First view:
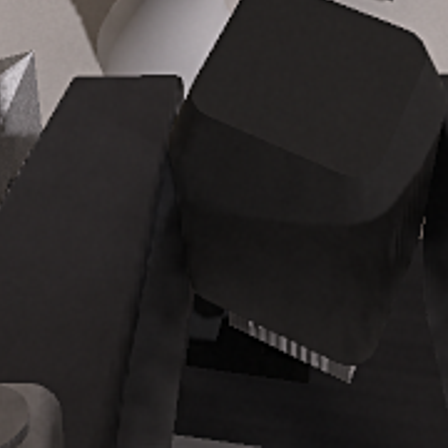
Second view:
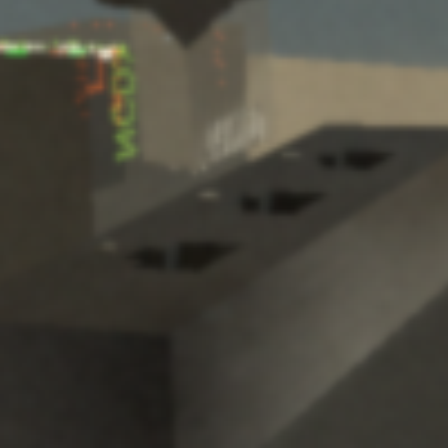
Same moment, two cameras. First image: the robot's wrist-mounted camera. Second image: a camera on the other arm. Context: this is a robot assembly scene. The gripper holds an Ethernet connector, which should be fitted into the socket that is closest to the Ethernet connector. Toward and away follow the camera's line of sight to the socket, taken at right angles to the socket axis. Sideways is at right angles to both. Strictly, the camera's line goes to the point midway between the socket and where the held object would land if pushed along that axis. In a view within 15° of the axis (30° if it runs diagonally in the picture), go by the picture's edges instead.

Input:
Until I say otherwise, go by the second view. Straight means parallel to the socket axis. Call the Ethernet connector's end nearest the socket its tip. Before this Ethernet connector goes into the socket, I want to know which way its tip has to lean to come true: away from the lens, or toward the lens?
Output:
Toward the lens

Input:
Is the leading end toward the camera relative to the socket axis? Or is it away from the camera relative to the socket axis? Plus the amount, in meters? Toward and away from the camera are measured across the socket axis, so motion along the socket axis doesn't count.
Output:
0.0032 m away

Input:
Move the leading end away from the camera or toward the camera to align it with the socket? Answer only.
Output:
Toward

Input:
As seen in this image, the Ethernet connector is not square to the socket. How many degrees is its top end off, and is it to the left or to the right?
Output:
3 degrees, to the left

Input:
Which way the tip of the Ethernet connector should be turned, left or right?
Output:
It should be turned to the left.

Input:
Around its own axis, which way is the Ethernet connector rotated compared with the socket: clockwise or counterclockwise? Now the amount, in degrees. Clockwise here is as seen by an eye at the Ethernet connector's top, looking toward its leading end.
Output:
20° clockwise
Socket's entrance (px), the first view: [250, 337]
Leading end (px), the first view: [303, 320]
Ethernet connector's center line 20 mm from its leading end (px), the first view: [305, 228]
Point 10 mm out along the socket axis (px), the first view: [263, 300]
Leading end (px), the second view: [210, 150]
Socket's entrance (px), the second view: [187, 256]
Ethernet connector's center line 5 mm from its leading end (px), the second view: [206, 99]
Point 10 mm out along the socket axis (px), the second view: [184, 151]
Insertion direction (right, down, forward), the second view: [0.05, 0.96, 0.29]
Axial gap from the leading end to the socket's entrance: 0.0094 m
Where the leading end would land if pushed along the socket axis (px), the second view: [212, 247]
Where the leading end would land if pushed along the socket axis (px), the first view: [289, 354]
